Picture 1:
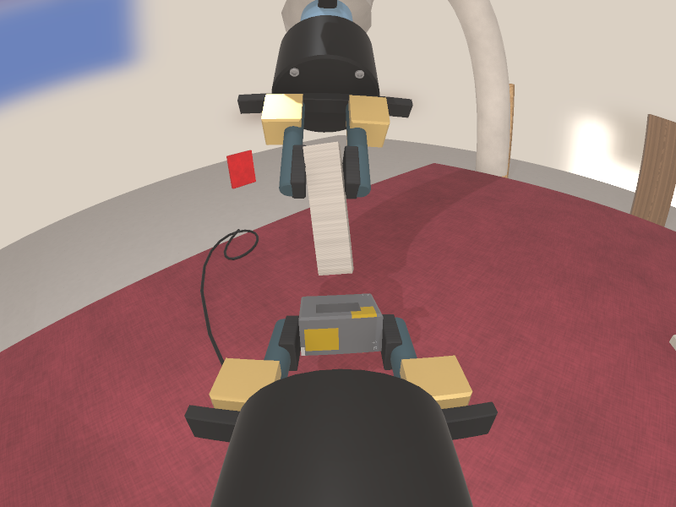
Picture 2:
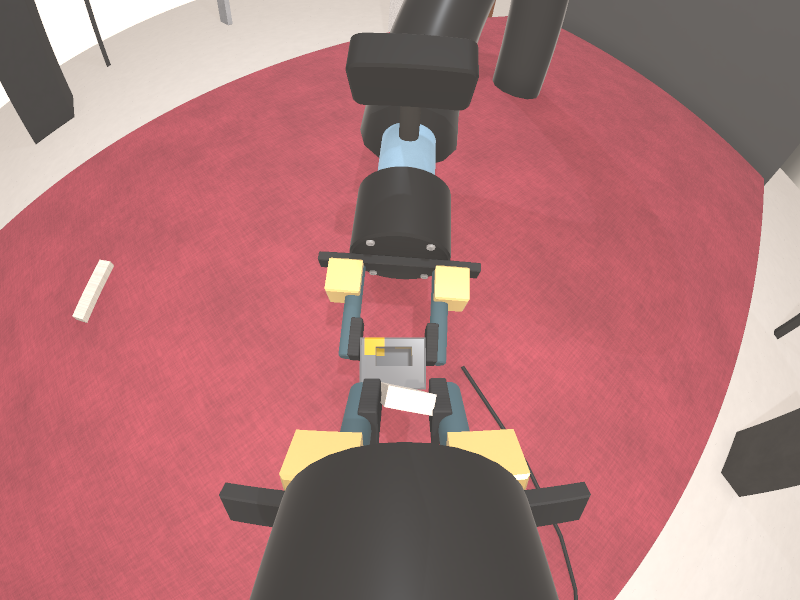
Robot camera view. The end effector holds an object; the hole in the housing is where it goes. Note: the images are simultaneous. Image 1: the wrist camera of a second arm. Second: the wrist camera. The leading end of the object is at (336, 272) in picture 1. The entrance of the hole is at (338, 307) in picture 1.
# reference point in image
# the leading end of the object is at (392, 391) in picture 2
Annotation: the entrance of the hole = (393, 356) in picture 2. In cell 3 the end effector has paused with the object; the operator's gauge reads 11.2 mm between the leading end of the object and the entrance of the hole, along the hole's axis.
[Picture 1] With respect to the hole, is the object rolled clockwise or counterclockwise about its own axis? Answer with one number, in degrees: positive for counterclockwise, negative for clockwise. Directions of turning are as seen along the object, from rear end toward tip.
-12
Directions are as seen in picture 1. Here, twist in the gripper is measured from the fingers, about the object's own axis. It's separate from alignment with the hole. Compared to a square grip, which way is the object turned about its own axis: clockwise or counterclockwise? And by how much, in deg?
Clockwise, 12 degrees
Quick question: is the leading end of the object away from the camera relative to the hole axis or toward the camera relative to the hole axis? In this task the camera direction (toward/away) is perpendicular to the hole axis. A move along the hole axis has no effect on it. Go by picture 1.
Away
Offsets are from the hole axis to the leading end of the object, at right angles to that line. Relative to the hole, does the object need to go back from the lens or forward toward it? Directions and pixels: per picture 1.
Forward toward the lens, 18 mm.
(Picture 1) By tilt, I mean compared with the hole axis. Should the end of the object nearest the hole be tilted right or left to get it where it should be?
left
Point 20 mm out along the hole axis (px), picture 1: (336, 263)
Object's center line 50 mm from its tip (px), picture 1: (324, 168)
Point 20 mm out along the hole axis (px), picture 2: (394, 354)
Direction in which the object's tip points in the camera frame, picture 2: [-0.12, 0.20, 0.97]
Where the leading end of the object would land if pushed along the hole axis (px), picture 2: (392, 390)
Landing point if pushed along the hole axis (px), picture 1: (336, 294)
